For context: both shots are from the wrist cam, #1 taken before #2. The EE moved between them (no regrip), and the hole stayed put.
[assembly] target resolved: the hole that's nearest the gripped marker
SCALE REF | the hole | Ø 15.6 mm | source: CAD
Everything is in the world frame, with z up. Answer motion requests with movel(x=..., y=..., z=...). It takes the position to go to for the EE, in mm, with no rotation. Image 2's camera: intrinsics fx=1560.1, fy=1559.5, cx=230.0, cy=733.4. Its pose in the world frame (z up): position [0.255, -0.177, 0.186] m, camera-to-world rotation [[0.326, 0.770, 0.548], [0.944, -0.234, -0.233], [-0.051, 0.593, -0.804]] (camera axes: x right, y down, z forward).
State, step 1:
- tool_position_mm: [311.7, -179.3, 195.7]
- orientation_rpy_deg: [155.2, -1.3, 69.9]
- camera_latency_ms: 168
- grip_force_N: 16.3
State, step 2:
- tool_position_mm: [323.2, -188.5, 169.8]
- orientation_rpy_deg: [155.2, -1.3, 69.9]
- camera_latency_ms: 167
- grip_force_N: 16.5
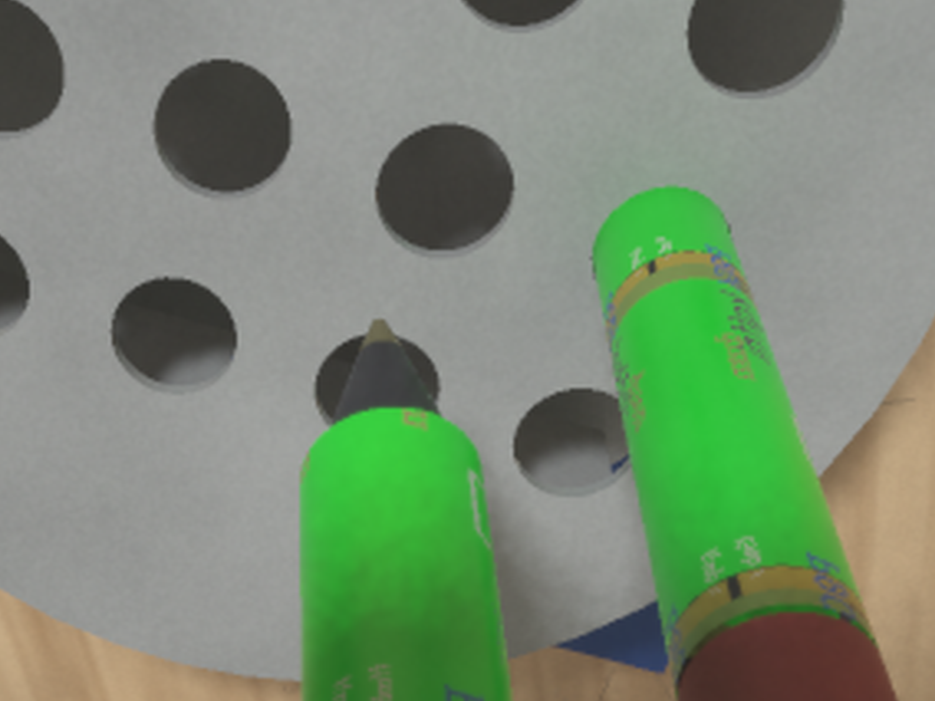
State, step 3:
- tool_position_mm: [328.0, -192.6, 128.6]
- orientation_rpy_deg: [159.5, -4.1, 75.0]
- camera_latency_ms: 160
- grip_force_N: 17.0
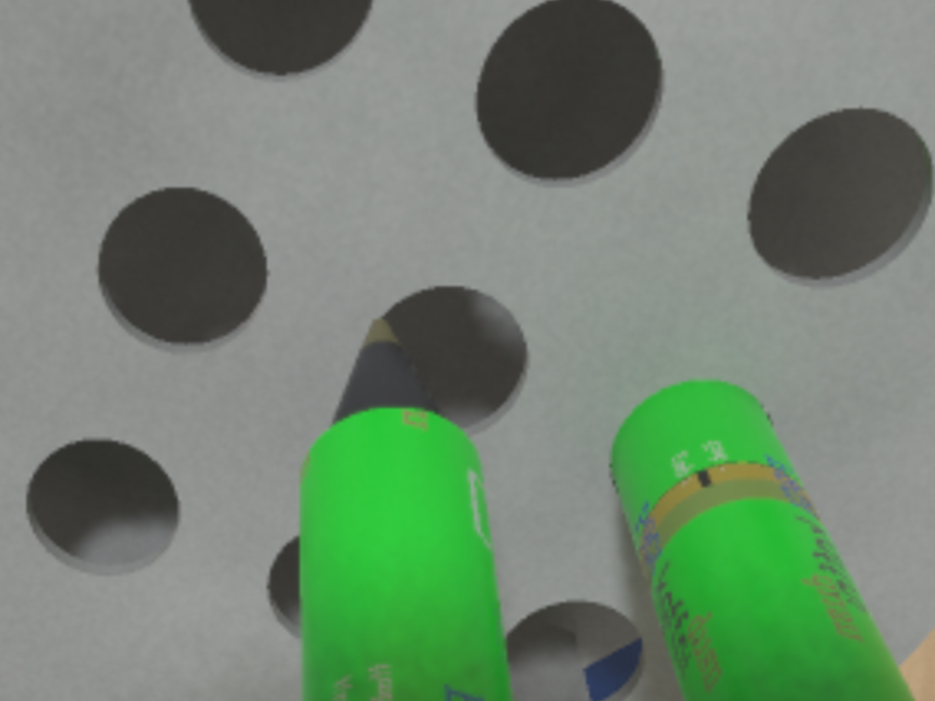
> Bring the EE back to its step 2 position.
movel(x=323.2, y=-188.5, z=169.8)
